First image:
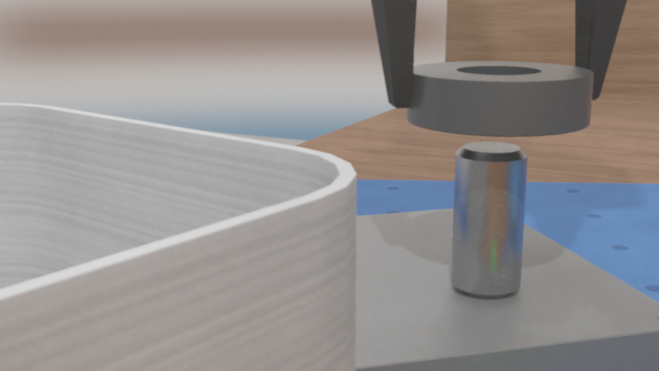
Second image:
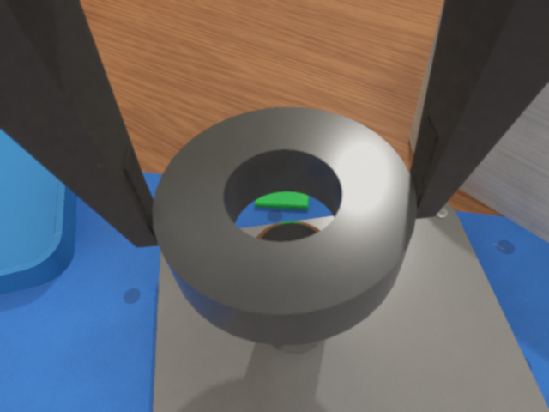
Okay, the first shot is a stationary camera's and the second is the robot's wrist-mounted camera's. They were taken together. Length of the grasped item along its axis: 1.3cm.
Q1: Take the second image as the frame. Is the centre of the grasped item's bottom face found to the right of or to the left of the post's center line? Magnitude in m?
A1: 0.0010 m left
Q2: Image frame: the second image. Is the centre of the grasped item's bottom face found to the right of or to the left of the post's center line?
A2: Left
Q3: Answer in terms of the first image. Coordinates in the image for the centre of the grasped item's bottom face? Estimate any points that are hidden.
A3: (496, 120)
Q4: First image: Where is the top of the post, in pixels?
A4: (491, 147)
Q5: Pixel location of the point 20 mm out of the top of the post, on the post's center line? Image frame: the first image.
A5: (495, 73)
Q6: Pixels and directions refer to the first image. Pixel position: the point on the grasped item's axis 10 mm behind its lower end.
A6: (498, 83)
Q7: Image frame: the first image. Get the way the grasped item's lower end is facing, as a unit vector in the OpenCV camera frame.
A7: [0.00, 0.97, 0.24]
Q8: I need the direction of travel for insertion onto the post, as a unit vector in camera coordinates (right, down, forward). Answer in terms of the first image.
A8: [0.00, 0.97, 0.24]
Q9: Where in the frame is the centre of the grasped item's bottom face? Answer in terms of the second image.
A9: (285, 232)
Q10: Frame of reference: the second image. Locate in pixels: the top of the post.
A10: (290, 250)
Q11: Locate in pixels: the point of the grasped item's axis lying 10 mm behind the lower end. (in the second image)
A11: (283, 203)
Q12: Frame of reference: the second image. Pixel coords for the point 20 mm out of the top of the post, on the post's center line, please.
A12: (287, 194)
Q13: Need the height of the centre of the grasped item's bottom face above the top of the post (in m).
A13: 0.0073
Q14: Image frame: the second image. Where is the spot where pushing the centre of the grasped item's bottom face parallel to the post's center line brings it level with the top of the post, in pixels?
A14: (286, 251)
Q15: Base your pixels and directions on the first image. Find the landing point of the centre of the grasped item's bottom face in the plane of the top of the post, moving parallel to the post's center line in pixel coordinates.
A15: (495, 146)
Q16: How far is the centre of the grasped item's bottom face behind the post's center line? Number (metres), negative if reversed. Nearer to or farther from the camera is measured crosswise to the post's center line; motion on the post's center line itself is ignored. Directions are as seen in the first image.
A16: 0.0003
